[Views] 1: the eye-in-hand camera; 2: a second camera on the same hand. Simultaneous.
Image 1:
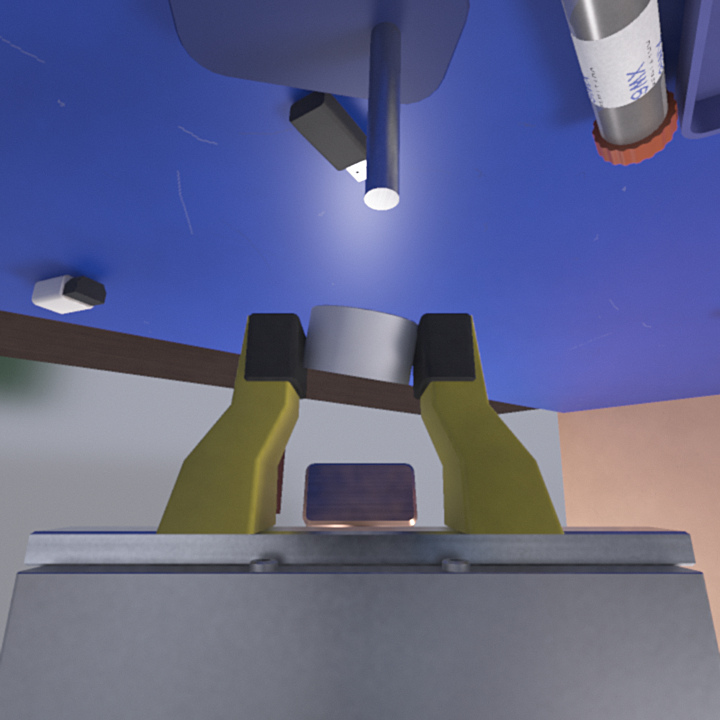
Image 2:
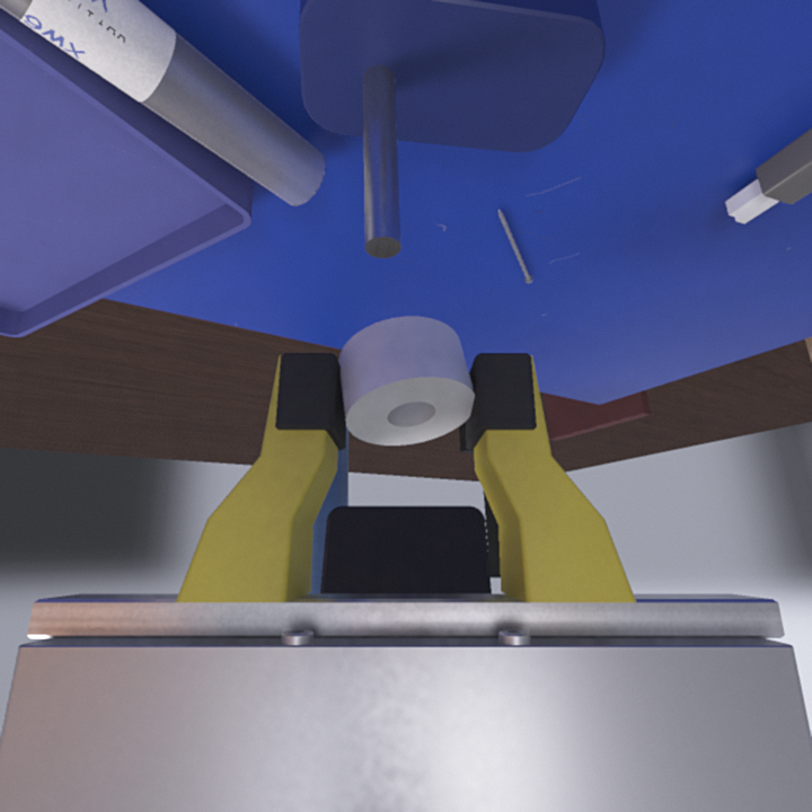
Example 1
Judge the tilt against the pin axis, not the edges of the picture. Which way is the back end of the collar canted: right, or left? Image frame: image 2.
It's canted right.
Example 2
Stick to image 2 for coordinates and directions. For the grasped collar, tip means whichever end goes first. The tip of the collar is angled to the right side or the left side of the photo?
It is angled to the left side.
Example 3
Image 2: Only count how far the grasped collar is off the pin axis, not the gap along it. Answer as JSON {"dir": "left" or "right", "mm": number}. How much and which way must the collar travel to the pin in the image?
{"dir": "left", "mm": 3}
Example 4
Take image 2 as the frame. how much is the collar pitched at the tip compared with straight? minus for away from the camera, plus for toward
-13°
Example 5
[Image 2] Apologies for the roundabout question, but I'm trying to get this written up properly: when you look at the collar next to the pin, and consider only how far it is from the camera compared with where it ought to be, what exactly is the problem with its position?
It's too close to the camera
